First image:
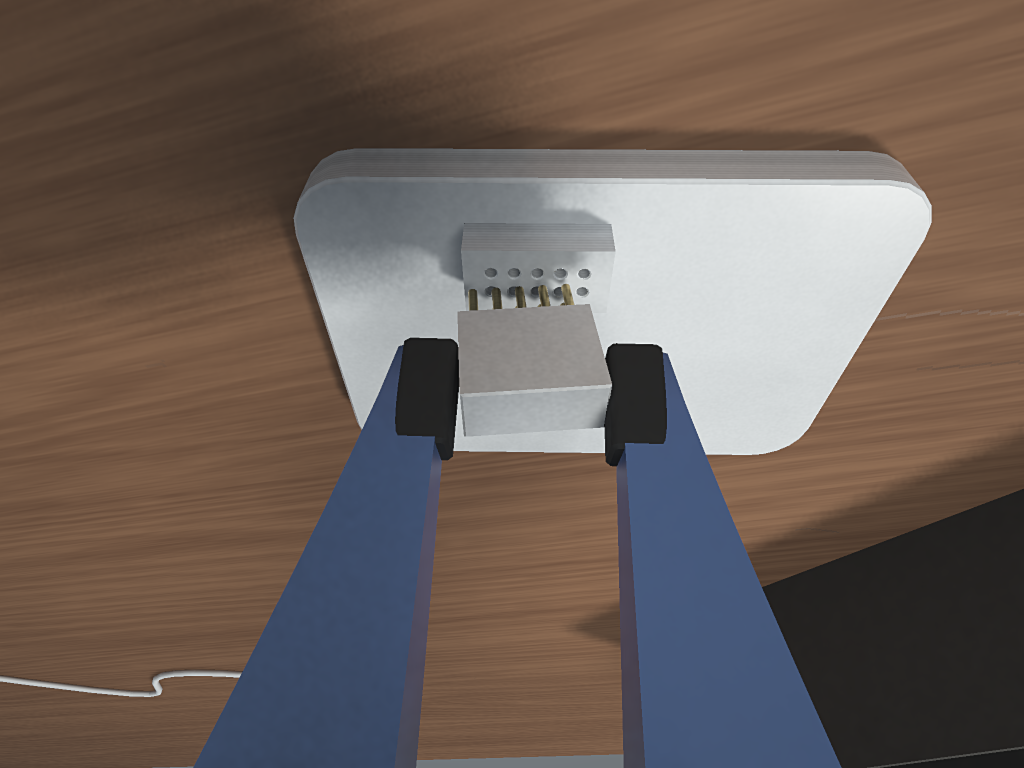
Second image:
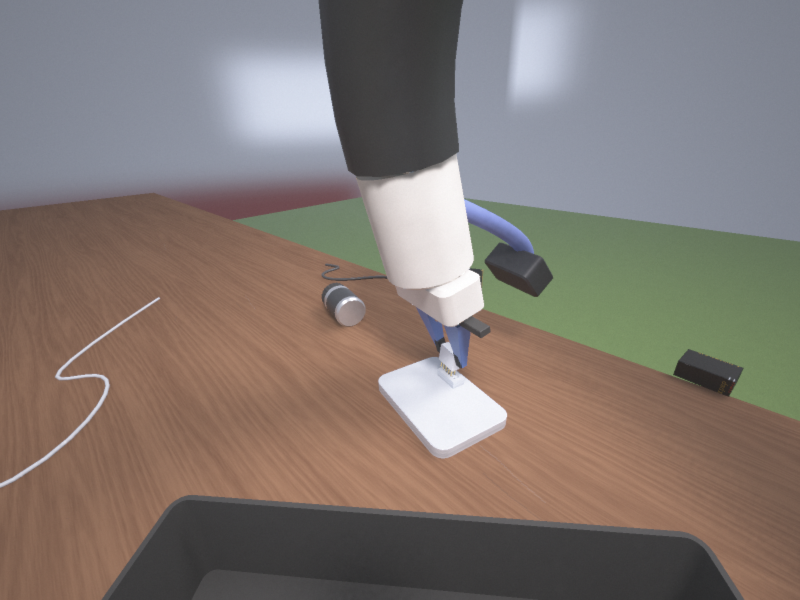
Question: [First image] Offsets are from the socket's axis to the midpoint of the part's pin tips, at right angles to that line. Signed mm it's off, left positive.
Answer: 2.7 mm
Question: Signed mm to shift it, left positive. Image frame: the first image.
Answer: -2.7 mm
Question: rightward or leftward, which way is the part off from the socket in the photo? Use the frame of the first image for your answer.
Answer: leftward
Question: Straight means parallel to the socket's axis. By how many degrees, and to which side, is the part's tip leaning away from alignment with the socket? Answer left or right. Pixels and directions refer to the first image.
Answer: 6 degrees, left
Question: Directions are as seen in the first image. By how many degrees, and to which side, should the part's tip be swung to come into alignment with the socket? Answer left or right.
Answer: 6 degrees, right
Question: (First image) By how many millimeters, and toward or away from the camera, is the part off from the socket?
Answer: 1.5 mm away from the camera.
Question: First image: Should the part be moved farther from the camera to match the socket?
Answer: No
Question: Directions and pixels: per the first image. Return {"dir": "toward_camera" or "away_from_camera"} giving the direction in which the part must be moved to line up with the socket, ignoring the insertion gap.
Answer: {"dir": "toward_camera"}
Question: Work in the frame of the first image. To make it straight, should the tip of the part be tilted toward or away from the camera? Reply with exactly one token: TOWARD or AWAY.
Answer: TOWARD
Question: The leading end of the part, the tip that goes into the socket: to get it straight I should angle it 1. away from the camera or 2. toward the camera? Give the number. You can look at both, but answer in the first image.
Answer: 2
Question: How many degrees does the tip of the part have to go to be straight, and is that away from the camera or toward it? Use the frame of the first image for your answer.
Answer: 3°, toward the camera
